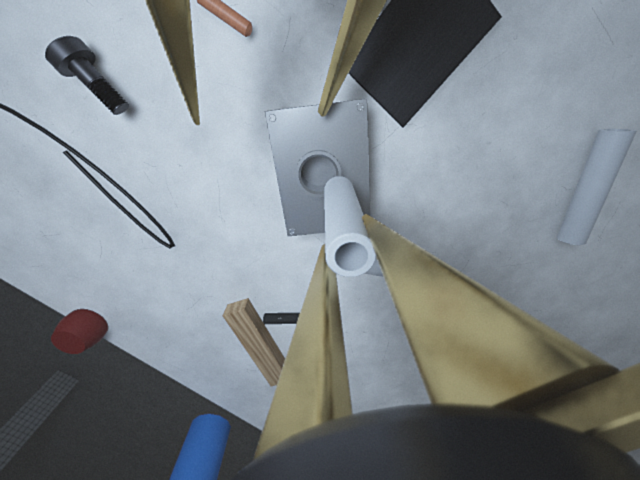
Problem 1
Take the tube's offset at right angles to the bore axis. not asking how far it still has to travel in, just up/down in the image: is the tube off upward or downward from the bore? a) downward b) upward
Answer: a

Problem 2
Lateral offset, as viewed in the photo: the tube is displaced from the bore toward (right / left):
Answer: Right
